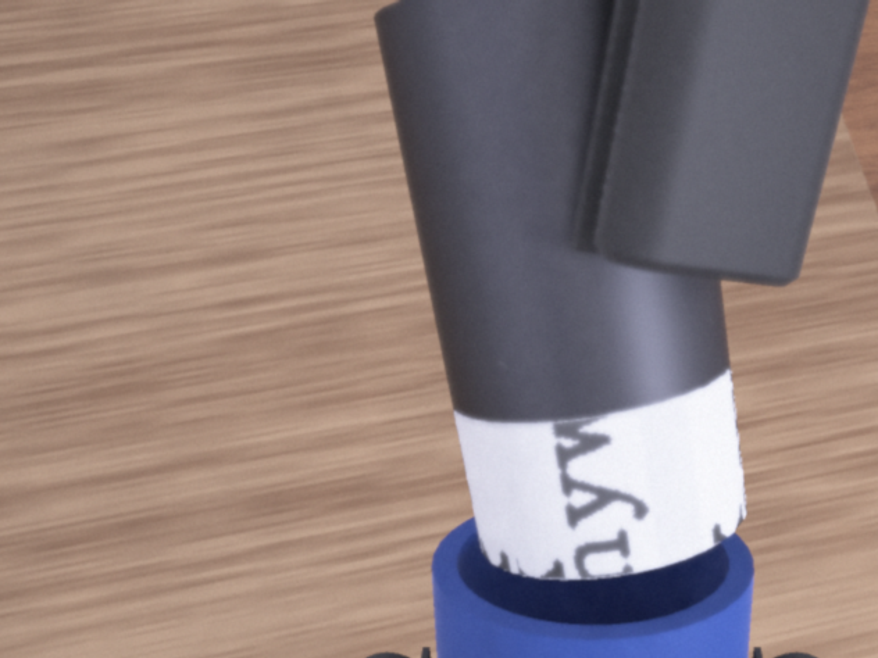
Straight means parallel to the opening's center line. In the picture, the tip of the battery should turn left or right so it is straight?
left
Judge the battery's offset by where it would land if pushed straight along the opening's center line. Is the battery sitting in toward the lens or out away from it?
out
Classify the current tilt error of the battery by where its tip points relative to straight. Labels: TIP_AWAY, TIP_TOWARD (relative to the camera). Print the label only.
TIP_TOWARD
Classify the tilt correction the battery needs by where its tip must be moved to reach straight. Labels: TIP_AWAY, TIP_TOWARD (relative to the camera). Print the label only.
TIP_AWAY
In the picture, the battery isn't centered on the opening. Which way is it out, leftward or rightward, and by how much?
Rightward, 2.5 mm
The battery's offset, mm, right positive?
2.5 mm
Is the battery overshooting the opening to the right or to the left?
right
